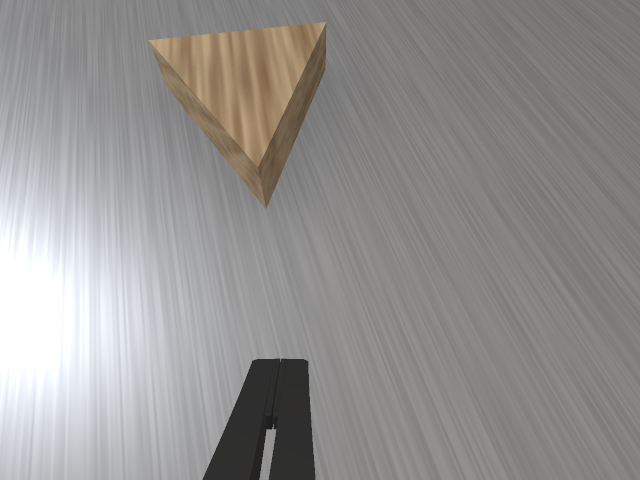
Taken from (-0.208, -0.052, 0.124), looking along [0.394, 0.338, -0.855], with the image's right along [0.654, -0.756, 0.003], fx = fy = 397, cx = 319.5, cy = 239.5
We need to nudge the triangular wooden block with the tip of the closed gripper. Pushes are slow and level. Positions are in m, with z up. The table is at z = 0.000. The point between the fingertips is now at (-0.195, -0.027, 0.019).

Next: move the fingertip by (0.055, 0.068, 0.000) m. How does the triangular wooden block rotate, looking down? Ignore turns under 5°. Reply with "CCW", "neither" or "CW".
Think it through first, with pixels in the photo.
The push goes from (281, 364) to (251, 129).
In the photo, it goes mostly up.
The center of mass is at (248, 93). Projected to the push's height, it's at (246, 79).
The push's line passes through the center of mass.
Pushing up, through the center of mass, slides it with almost no turn.
Answer: neither

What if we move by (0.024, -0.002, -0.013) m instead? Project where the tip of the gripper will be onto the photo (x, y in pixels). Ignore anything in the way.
(343, 318)

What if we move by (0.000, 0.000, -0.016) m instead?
(285, 378)

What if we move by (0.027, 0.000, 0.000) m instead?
(347, 291)

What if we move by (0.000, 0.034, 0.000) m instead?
(195, 285)
